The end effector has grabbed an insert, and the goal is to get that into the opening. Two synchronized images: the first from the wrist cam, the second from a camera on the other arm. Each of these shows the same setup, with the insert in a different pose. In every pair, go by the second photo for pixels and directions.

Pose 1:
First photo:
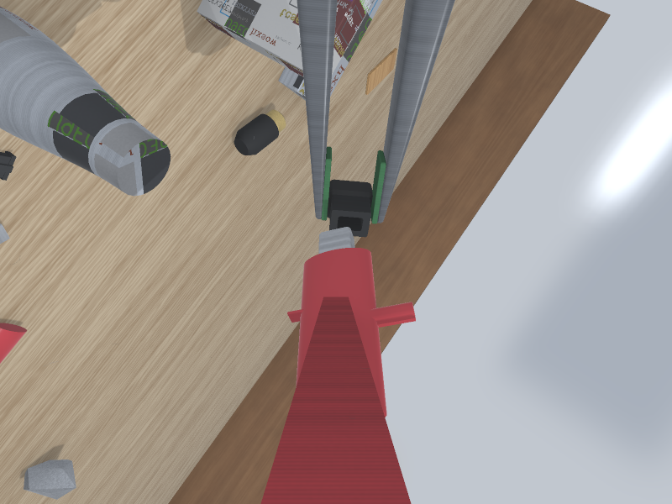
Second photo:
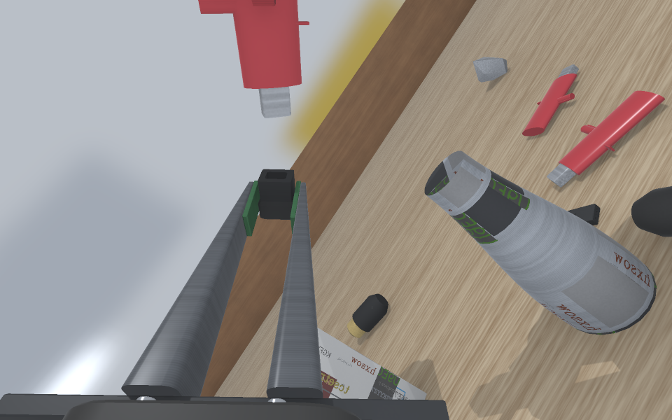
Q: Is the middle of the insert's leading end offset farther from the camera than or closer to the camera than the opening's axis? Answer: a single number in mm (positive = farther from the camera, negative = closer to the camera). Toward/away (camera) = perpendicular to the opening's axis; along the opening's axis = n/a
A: -25.5
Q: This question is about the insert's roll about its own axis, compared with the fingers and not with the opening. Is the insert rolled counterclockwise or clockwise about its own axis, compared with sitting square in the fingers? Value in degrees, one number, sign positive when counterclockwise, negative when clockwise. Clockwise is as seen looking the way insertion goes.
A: +15
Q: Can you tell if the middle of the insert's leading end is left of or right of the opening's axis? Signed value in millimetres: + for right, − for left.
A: +2.8
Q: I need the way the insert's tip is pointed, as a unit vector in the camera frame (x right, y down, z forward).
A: [0.00, 0.84, 0.55]

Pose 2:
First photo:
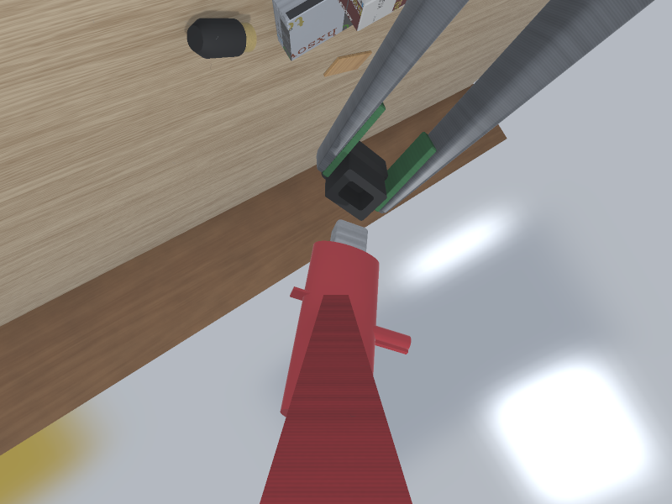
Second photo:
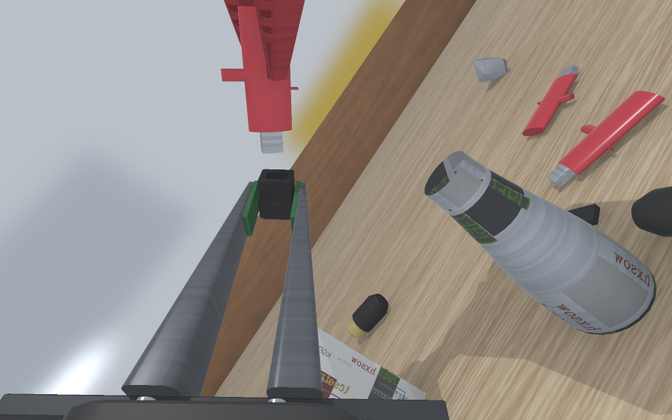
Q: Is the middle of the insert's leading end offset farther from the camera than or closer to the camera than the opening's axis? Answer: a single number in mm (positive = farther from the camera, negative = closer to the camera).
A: +6.5
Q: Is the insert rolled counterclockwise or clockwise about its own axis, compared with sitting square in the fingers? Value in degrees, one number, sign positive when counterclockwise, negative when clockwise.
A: -21
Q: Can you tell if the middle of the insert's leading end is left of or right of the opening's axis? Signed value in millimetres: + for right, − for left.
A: -0.8
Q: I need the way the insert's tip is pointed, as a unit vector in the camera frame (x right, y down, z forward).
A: [-0.03, 0.89, 0.45]

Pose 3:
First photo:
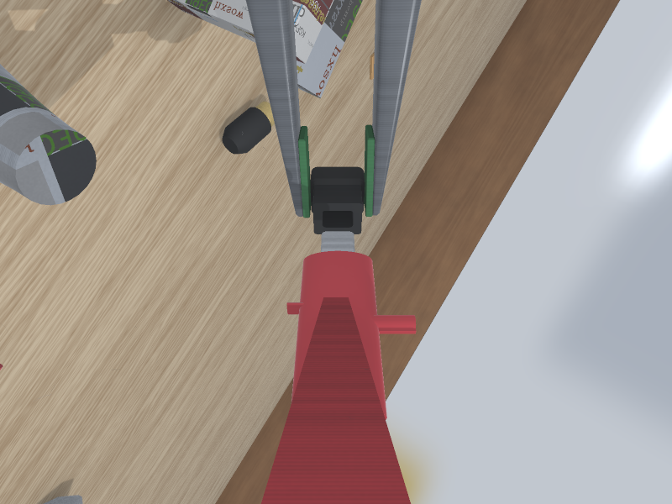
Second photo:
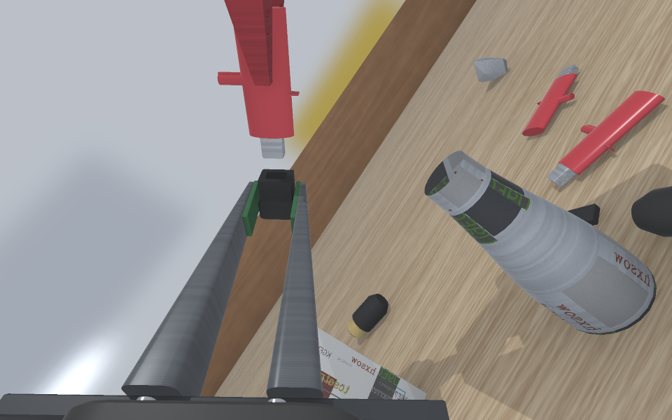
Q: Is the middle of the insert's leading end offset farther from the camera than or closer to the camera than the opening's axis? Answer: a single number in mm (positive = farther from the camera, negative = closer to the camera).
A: 0.0
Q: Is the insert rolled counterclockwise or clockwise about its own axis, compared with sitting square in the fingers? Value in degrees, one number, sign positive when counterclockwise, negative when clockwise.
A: 0
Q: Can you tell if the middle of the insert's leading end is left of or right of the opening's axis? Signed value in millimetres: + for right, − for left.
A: 0.0
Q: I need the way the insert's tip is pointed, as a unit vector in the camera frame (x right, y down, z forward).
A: [-0.01, 0.82, 0.58]

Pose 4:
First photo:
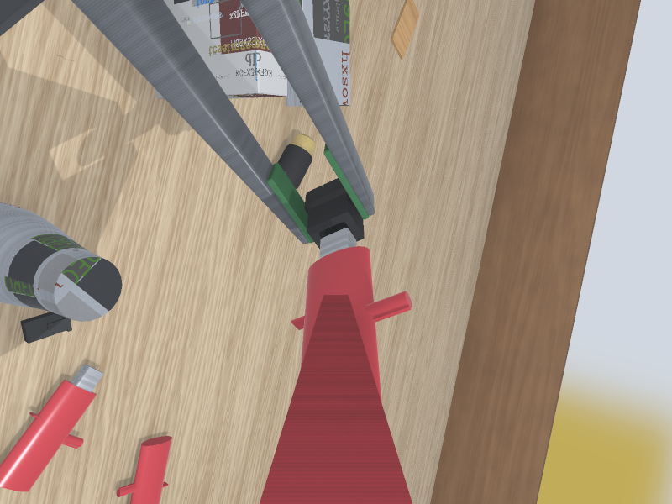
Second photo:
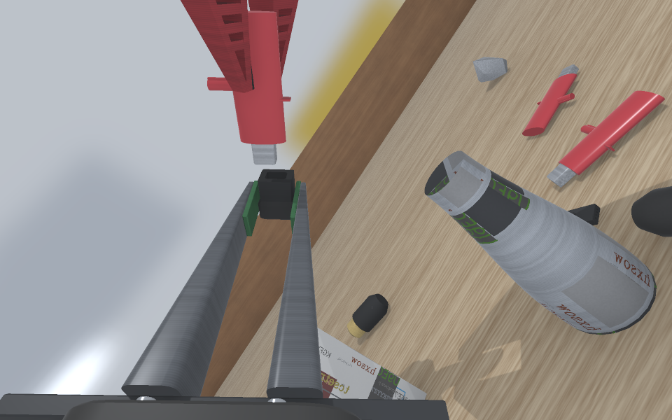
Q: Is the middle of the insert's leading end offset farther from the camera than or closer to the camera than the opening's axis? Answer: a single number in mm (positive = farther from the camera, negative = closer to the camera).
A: -3.4
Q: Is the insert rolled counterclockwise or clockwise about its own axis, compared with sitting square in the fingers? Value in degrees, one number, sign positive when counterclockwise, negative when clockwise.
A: +29
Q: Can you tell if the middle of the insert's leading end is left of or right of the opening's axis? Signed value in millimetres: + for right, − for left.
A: -4.3
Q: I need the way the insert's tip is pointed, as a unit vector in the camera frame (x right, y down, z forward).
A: [-0.02, 0.82, 0.58]
